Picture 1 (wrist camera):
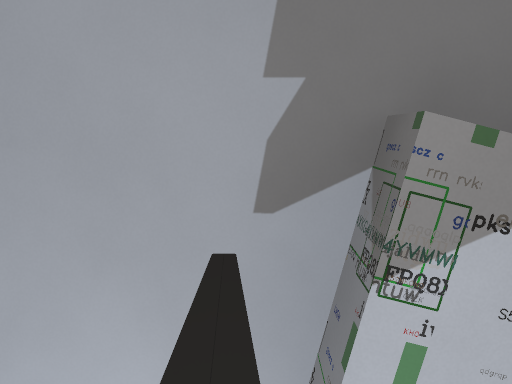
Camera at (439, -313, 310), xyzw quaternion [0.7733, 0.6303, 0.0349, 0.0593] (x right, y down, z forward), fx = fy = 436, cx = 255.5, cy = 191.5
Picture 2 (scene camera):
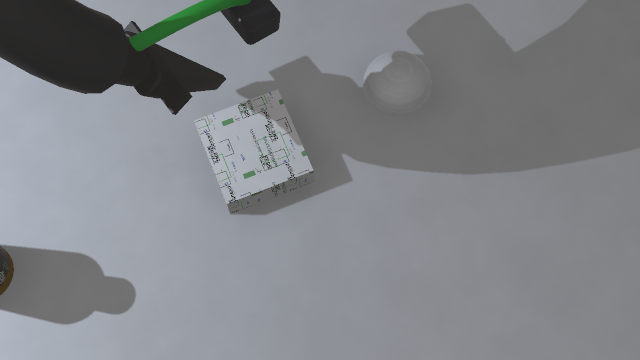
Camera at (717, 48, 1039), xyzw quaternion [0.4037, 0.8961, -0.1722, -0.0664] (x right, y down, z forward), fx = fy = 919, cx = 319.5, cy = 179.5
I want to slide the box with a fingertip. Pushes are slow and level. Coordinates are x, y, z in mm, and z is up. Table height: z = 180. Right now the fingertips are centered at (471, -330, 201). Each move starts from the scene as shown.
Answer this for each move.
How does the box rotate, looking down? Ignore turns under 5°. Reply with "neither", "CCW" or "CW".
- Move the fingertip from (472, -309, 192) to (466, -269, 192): CW
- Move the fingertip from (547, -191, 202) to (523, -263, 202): CW
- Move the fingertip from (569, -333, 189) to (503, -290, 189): CW
